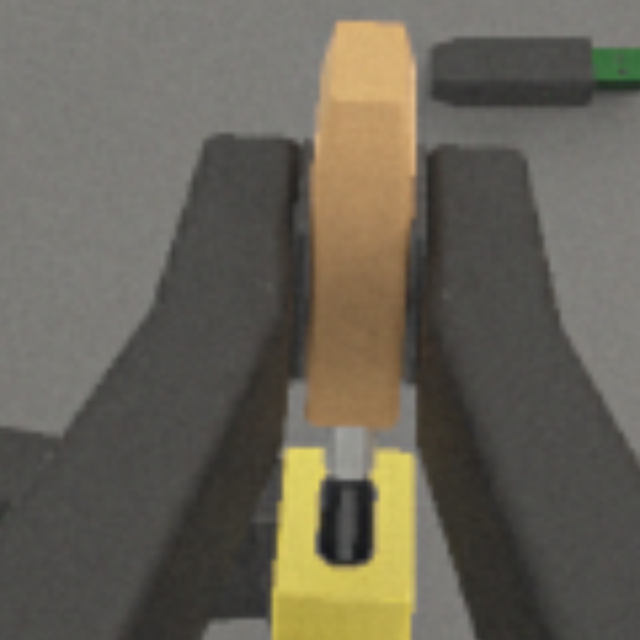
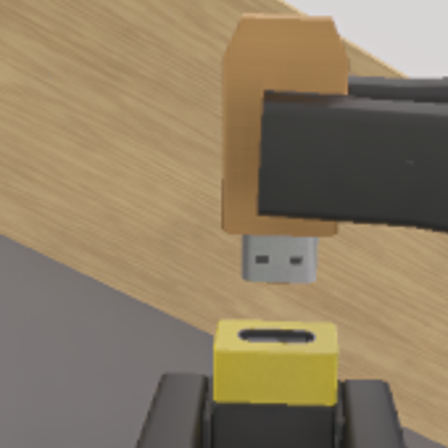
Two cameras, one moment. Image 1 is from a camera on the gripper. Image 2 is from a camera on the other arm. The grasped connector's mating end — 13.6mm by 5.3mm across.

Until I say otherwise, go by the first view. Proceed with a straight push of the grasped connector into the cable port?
Yes. It's lined up and straight, so guide it straight in.
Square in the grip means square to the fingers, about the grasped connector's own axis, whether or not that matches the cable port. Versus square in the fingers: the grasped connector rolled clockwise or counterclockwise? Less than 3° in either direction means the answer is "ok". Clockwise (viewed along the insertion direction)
ok
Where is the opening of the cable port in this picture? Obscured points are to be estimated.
(346, 518)
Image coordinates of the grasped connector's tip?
(350, 436)
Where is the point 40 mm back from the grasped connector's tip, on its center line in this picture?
(367, 105)
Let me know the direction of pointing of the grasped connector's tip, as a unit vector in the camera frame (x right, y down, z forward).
[-0.04, 0.85, 0.52]
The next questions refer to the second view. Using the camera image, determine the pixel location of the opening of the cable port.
(276, 335)
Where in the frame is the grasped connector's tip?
(278, 278)
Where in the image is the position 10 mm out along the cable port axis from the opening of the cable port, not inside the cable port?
(278, 285)
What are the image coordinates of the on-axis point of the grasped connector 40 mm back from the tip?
(286, 47)
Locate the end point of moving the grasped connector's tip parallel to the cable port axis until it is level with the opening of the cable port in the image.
(276, 335)
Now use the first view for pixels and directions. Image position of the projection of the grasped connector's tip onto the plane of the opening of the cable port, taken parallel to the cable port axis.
(346, 518)
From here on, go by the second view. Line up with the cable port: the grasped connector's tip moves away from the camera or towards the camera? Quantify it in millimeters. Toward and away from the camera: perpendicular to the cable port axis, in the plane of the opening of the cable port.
0.0 mm
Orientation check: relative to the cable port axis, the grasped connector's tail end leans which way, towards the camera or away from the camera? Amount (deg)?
Away, 0.1°
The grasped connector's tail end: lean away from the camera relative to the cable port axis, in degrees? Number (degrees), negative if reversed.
0.1
